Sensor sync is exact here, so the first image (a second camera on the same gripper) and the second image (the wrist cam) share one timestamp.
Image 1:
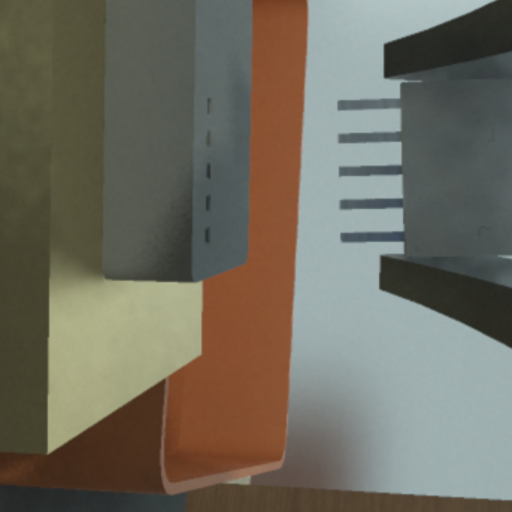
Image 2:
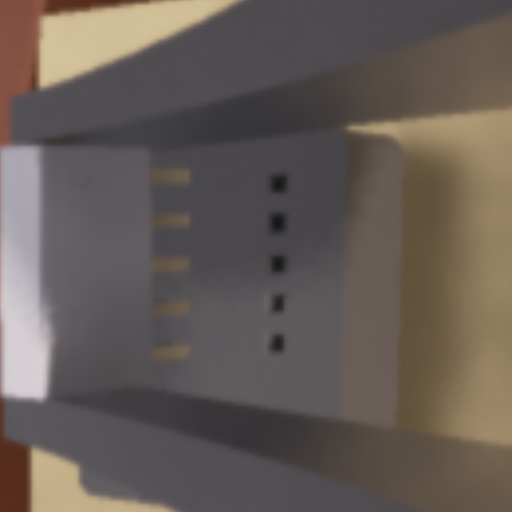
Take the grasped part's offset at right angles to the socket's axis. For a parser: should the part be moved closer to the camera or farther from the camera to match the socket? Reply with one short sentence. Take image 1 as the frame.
It should be moved farther from the camera.
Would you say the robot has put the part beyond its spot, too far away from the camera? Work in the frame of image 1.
No
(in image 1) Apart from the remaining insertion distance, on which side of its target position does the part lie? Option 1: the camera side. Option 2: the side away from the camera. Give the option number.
1
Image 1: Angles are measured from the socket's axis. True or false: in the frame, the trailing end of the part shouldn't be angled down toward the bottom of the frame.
False
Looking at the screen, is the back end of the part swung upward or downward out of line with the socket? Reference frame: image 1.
upward
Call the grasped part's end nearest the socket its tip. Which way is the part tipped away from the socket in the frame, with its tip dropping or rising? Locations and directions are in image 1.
dropping
